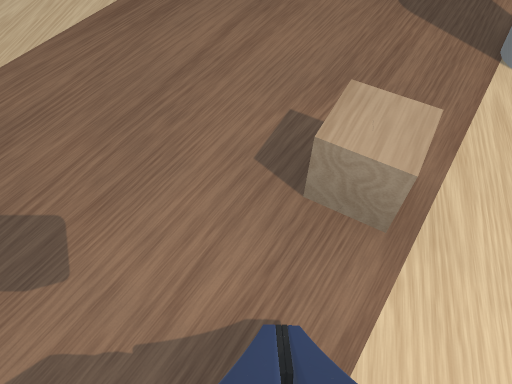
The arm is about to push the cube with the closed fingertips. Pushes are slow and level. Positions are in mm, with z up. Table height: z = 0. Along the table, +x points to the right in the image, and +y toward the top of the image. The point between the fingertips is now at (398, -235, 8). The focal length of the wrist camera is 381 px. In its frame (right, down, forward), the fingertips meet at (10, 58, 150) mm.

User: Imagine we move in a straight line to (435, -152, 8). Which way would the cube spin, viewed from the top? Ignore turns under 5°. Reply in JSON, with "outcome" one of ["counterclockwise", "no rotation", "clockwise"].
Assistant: {"outcome": "clockwise"}
